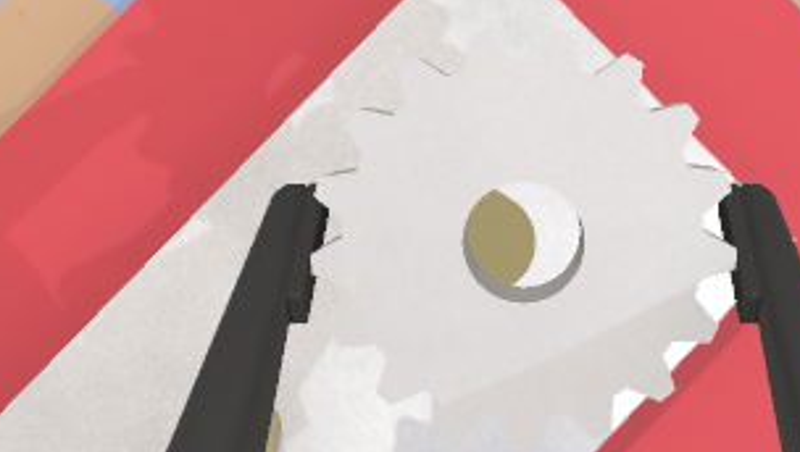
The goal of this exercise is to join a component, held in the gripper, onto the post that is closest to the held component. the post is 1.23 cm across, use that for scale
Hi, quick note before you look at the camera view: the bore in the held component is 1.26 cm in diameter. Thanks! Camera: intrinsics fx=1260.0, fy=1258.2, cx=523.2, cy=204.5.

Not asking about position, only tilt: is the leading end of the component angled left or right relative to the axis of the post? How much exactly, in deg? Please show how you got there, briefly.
Leading end at (523, 231)
10 mm back along its center line: (523, 241)
If it were straight, that would be at (537, 242)
The difference has a component of 13.5 px left
At about 9.58 px/mm, that's 13.5 / 9.58 = 1.4 mm
Its tail end leans asin(1.4 / 10) = 8° that way, so its leading end points right
Answer: Right, 8°
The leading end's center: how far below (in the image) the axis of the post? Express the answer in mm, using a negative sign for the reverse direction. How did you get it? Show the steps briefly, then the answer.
Leading end at (523, 231), post at (484, 243)
Gap along the axis ≈ 9.6 mm
Pushed straight on, it lands at (512, 222)
Its miss has a component of 20.7 px toward the top of the picture
Scale that way ≈ 8.37 px/mm
Offset = 20.7 / 8.37 = 2.5 mm
Answer: -2.5
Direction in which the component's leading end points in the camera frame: [0.00, -0.08, 1.00]
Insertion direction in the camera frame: [-0.14, -0.09, 0.99]
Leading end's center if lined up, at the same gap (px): (494, 253)
